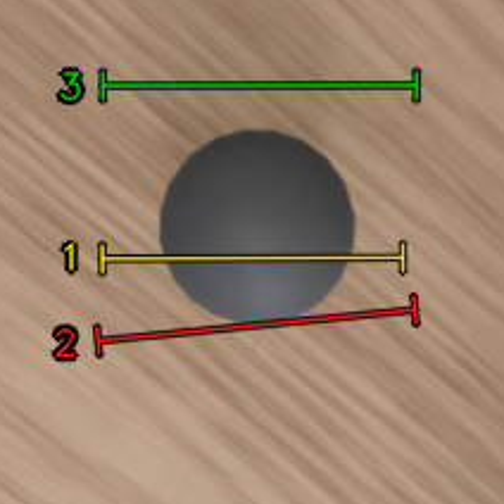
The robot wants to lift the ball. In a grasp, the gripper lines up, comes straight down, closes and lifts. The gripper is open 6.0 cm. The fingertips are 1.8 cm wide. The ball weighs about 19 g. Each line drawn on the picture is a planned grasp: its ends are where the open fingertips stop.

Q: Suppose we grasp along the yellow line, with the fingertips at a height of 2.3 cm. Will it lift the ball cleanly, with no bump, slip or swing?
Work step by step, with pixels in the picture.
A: Open fingertips: (102, 258) and (402, 257)
Way in: clear.
The fingers overlap it by 1.6 cm from their tips.
Width at the pads: 3.7 cm
Once gripped, the pads press on it about 10° from head-on.
Weight: about 19 g
Center of mass: (257, 227), 0.5 cm horizontally from the middle of where it's gripped
The pads can hold that.
Answer: Yes
